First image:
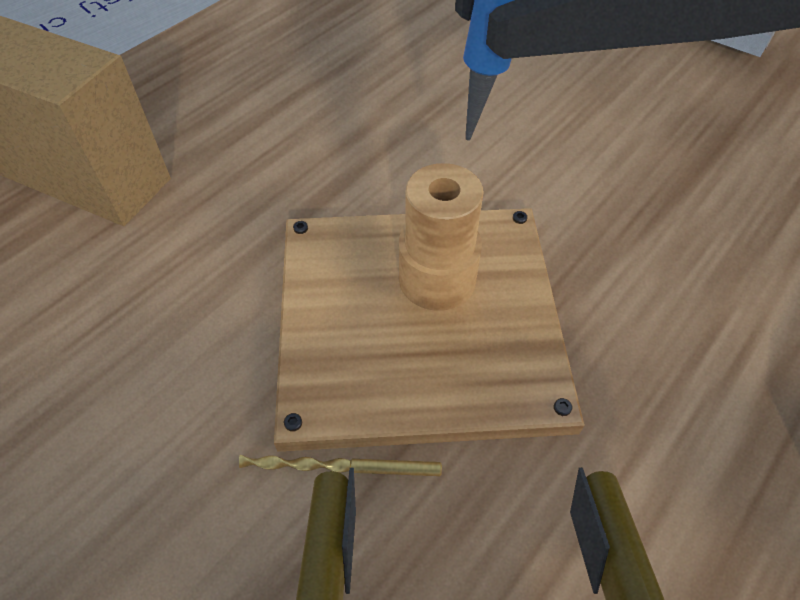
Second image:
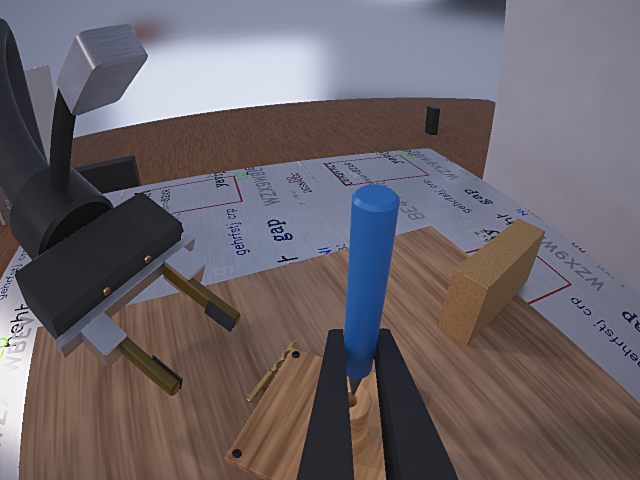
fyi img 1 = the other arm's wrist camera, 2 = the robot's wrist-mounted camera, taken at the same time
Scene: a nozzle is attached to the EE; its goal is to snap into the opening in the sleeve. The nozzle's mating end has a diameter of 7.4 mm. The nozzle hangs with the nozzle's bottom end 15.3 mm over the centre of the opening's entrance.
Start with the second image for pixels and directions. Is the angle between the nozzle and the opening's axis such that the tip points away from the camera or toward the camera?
Away
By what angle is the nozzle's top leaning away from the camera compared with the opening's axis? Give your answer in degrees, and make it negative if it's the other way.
-6
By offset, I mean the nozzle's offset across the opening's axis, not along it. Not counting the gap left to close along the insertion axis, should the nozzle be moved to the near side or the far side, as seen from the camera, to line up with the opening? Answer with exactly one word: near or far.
far
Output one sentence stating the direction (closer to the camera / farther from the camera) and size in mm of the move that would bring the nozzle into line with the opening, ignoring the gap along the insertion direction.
Move it 6.3 mm farther from the camera.
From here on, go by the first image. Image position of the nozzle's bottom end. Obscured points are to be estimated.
[467, 138]
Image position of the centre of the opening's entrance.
[444, 189]
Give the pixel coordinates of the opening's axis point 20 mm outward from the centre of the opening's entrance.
[448, 133]
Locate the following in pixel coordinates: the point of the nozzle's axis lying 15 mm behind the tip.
[479, 90]
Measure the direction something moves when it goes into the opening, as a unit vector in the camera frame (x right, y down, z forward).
[0.00, 0.57, 0.82]
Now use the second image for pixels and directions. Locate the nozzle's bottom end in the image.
[353, 393]
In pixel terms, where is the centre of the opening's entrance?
[348, 399]
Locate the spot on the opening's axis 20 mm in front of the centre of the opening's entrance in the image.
[350, 375]
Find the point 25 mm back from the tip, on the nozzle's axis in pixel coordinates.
[357, 364]
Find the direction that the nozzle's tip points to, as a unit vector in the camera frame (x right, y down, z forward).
[0.01, 0.77, 0.63]
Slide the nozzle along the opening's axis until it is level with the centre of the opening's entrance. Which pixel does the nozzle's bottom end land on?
[350, 411]
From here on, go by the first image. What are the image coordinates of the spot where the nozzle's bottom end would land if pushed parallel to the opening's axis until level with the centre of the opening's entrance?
[463, 180]
